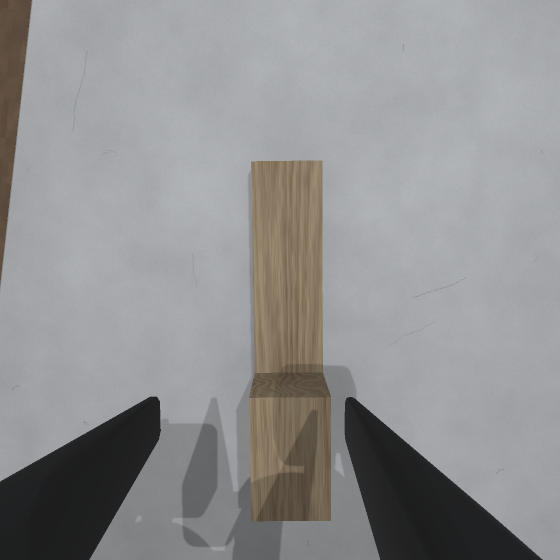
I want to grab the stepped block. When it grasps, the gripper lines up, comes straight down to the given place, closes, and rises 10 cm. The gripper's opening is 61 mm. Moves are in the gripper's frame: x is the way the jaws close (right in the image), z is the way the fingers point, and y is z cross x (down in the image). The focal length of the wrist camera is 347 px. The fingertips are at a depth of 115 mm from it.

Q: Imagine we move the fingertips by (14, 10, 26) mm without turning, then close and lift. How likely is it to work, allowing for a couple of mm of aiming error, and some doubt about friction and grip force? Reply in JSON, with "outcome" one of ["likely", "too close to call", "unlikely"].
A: {"outcome": "unlikely"}

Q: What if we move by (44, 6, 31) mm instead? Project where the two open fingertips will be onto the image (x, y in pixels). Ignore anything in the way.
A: (291, 396) and (436, 397)

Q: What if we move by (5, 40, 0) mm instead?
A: (178, 531) and (357, 532)

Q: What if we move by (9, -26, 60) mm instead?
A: (218, 308) and (341, 309)

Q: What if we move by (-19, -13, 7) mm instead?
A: (113, 371) and (287, 372)

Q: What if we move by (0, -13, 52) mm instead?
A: (197, 338) and (325, 338)

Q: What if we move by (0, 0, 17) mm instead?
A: (176, 395) and (336, 396)

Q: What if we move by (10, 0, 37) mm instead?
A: (214, 376) and (353, 377)

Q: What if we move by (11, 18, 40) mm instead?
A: (216, 413) and (351, 414)
